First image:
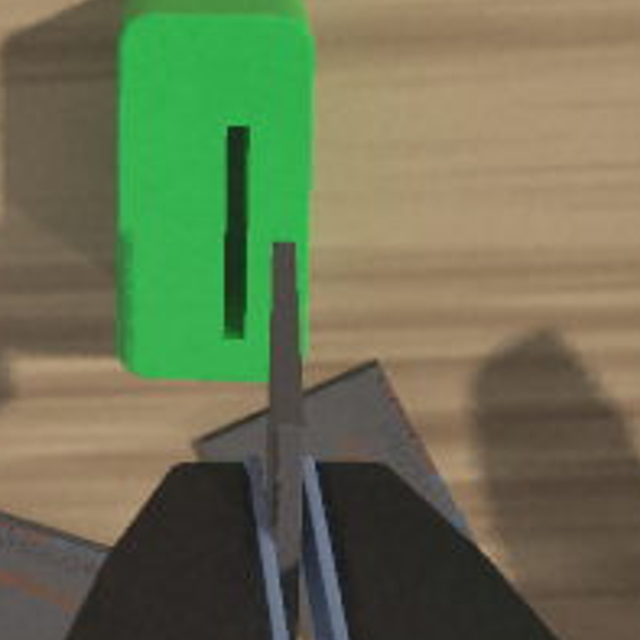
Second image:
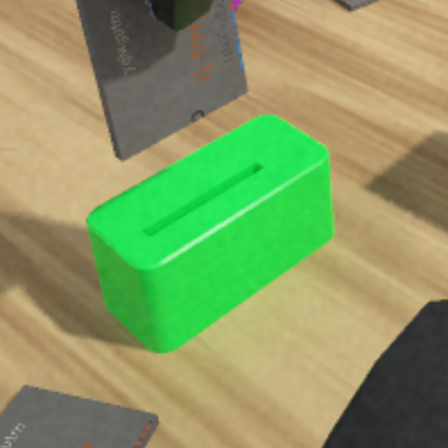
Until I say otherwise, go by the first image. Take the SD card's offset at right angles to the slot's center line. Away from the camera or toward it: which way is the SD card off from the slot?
away
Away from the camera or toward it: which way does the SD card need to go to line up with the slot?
toward
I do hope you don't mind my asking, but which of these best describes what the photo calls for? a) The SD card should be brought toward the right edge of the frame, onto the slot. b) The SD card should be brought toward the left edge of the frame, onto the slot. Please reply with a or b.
b
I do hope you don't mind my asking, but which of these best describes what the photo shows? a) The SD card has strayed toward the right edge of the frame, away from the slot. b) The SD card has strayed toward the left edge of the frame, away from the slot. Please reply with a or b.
a
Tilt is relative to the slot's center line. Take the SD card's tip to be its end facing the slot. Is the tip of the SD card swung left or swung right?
It's swung right.
